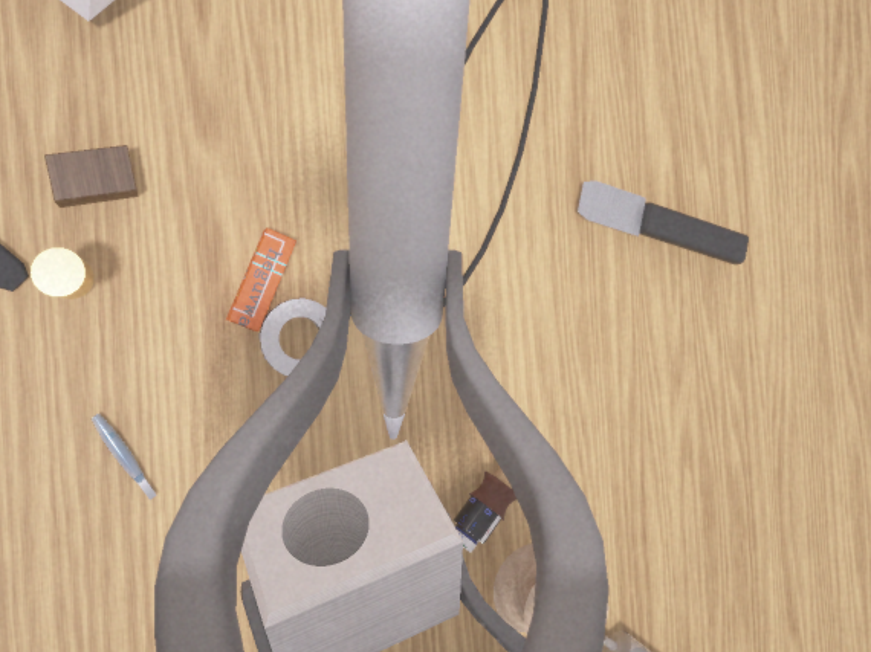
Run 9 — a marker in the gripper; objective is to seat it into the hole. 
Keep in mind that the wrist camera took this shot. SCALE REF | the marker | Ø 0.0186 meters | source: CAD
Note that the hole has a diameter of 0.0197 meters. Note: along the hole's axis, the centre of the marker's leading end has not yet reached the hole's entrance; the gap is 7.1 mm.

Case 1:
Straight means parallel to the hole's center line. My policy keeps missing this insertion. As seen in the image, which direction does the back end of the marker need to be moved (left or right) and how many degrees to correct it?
Left, 3 degrees
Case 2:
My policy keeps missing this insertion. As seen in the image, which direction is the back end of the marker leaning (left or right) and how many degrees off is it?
Right, 3 degrees
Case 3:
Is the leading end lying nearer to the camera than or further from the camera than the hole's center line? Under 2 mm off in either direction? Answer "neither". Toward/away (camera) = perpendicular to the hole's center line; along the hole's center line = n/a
further
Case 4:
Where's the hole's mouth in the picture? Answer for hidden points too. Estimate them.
(325, 525)
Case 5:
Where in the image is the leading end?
(393, 436)
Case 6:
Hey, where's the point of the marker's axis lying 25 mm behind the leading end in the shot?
(395, 364)
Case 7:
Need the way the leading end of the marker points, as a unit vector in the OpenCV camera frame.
[-0.04, 0.75, 0.66]
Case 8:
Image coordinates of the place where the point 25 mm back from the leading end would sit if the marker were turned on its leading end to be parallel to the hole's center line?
(389, 364)
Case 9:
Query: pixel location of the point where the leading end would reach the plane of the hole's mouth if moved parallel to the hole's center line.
(394, 454)
